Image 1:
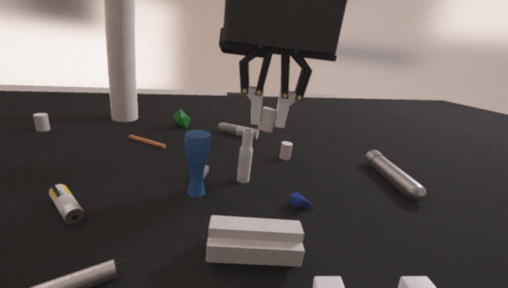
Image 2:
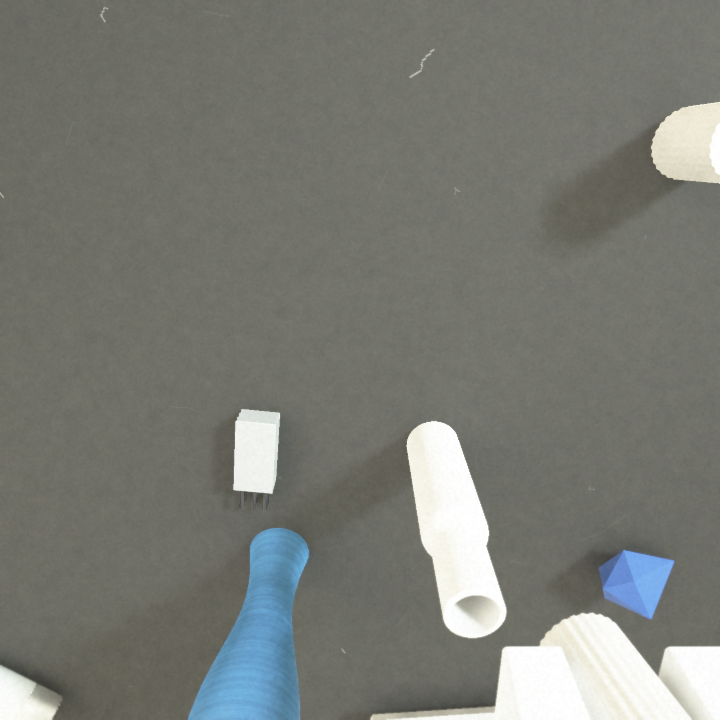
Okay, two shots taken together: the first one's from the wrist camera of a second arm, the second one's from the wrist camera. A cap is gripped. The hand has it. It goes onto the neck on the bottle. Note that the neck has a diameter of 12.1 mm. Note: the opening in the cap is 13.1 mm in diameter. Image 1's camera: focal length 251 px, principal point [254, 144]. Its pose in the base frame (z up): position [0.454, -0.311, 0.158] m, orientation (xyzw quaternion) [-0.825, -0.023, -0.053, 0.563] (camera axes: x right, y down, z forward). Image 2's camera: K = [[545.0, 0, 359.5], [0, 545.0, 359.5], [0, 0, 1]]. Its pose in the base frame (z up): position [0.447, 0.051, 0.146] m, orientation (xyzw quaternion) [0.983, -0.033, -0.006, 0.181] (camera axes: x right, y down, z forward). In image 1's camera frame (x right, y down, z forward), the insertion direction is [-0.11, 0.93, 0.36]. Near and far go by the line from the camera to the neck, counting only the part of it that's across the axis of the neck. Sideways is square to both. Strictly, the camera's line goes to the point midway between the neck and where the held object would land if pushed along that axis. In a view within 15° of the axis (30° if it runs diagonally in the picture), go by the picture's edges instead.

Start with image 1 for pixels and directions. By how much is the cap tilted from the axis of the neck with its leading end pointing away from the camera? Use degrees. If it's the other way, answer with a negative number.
-5

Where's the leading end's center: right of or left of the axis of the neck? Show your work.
Leading end at [264, 129], neck at [248, 130]
Gap along the axis ≈ 5.0 mm
Pushed straight on, it lands at [264, 133]
Its miss has a component of 16.2 px right
Scale that way ≈ 0.86 px/mm
Offset = 16.2 / 0.86 = 18.8 mm
Final answer: Right

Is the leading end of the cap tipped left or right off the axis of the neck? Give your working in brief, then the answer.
Leading end at [264, 129]
20 mm back along its center line: [269, 112]
If it were straight, that would be at [267, 112]
The difference has a component of 2.4 px right
At about 0.89 px/mm, that's 2.4 / 0.89 = 2.7 mm
Its tail end leans asin(2.7 / 20) = 8° that way, so its leading end points left
Final answer: Left

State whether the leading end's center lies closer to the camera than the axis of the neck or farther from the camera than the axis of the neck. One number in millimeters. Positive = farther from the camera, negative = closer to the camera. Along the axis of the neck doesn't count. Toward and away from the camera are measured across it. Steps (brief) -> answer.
Image 1: leading end at [264, 129], neck at [248, 130]
Image 2: leading end at [579, 651], neck at [474, 614]
Let g be the gap along the axis, d the offset away from image 1's camera, and s the offset to the right in image 1
s ≈ 18.7 mm
In image 1 it looks 3.4 mm out along the axis: 0.95 g + 0.31 d - 0.01 s = 3.4
In image 2 it looks 9.4 mm out along the axis: 0.73 g - 0.66 d + 0.18 s = 9.4
Solving: g = 5.0 mm, d = -3.6 mm
Final answer: -3.6

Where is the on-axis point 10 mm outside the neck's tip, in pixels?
[249, 122]

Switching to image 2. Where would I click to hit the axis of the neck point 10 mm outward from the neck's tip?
[485, 660]

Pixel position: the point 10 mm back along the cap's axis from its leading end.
[609, 697]

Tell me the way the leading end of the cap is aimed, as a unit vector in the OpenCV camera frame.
[-0.13, -0.27, 0.95]

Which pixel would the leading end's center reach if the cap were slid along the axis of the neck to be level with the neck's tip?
[569, 629]
